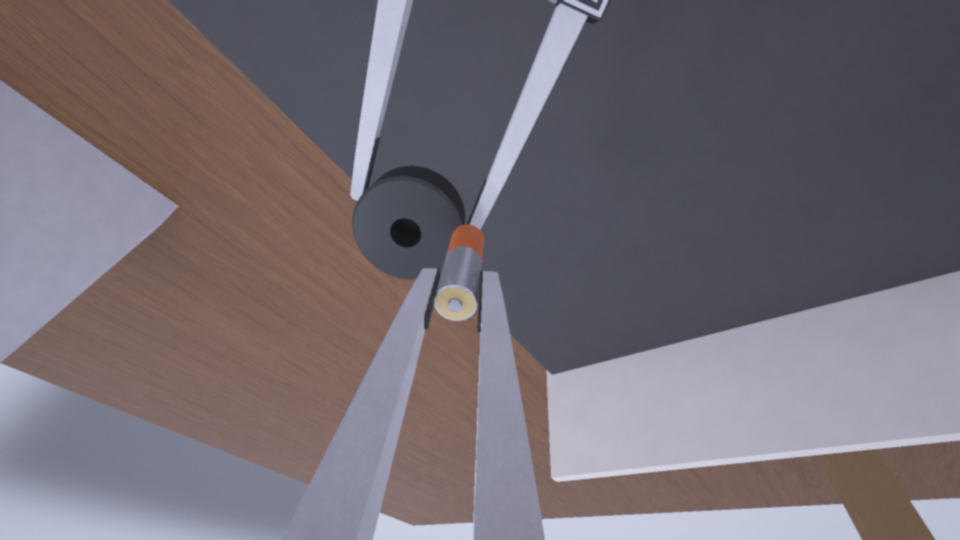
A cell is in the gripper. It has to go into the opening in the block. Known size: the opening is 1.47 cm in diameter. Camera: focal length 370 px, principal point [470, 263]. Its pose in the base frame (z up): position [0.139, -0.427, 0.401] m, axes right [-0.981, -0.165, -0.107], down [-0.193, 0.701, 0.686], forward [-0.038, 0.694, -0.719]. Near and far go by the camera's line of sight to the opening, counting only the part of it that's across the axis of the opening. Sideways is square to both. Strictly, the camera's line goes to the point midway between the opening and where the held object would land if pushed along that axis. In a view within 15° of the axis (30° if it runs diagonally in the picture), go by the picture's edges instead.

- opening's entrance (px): [405, 233]
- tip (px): [468, 238]
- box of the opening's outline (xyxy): [389, 218, 421, 247]
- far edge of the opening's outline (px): [401, 246]
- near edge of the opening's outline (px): [410, 219]
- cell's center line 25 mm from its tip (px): [462, 266]
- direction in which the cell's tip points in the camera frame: [0.08, -0.49, 0.87]
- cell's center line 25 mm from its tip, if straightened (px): [464, 264]
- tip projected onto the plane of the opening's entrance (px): [468, 235]

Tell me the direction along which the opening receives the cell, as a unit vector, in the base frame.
[0.00, 0.29, -0.96]

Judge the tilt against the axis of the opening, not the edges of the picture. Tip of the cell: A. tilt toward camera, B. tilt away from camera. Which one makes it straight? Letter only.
B

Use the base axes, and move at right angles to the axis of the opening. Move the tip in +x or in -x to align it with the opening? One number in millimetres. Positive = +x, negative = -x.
+28.5

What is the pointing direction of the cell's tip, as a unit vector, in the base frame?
[-0.01, 0.25, -0.97]

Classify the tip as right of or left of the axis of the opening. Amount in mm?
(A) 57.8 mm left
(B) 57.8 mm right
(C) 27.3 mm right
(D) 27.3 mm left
C

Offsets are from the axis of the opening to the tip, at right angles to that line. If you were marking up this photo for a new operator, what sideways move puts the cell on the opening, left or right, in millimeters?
Left, 27.3 mm
